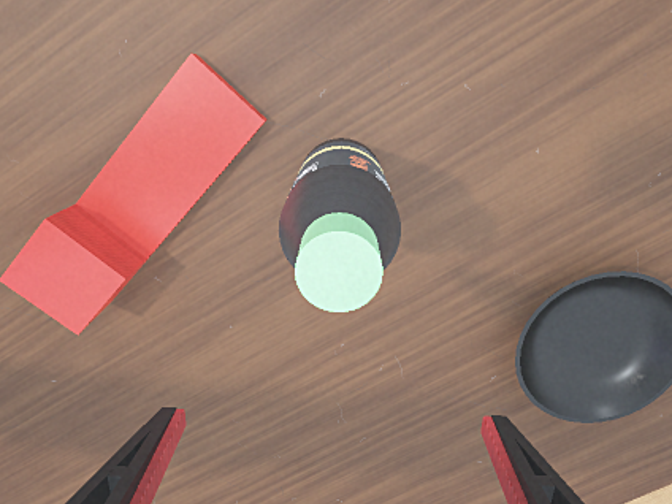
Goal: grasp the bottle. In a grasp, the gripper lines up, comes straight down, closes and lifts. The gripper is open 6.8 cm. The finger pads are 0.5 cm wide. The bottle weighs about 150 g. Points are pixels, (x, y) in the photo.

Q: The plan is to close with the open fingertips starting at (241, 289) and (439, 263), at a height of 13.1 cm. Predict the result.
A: It's held firmly, and lifts cleanly.
